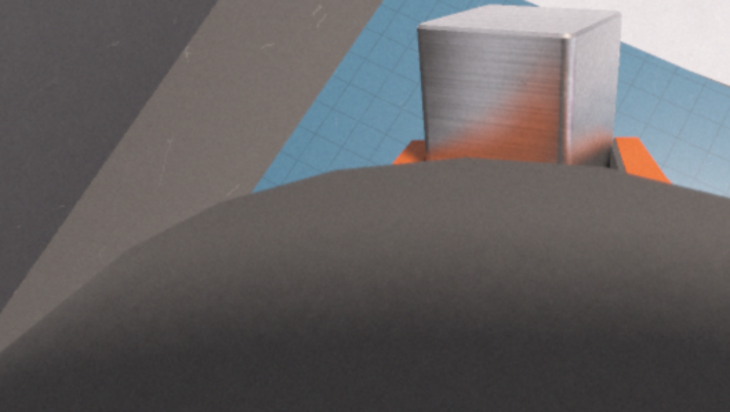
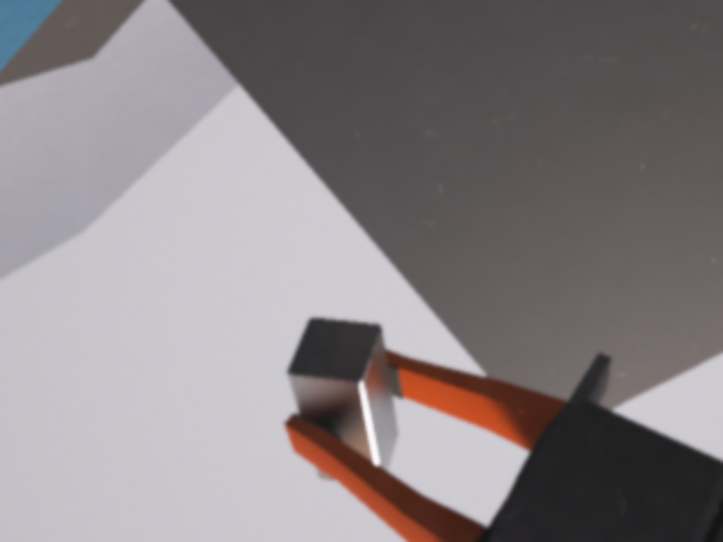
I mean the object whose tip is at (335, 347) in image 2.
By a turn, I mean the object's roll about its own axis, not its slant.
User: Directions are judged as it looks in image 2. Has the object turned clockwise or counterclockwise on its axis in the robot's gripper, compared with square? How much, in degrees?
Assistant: 22° counterclockwise
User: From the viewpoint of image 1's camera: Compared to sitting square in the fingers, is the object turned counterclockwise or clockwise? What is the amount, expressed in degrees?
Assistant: 22° clockwise
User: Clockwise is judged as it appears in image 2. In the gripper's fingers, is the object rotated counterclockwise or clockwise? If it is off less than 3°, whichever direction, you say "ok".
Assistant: counterclockwise
